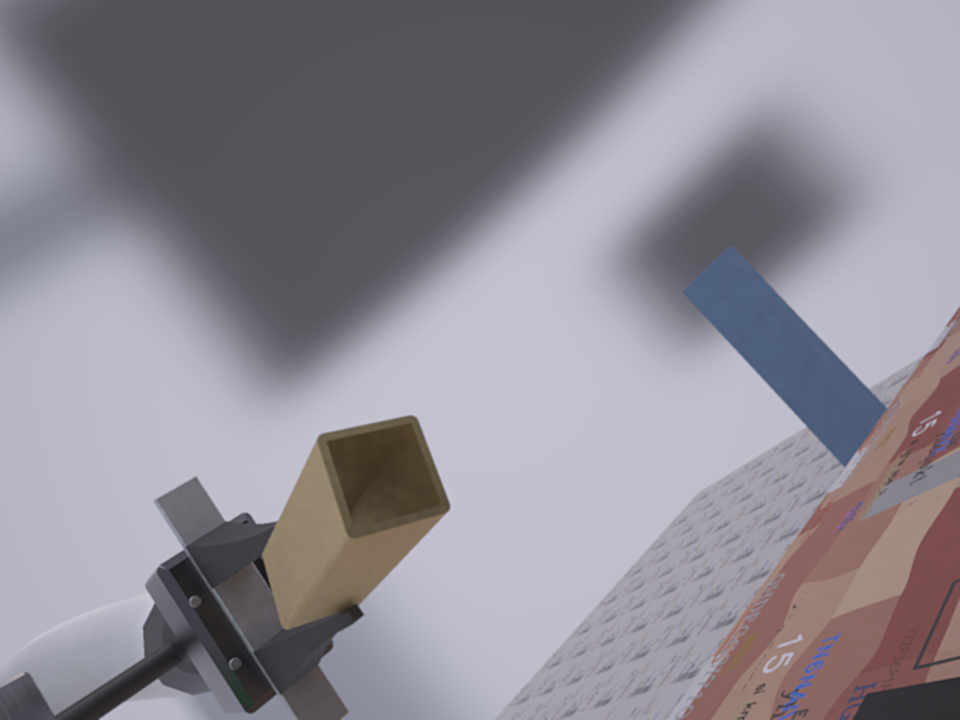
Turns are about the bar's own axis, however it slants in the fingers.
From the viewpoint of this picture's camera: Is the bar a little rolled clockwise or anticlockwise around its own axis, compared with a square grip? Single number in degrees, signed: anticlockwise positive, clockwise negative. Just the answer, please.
-20
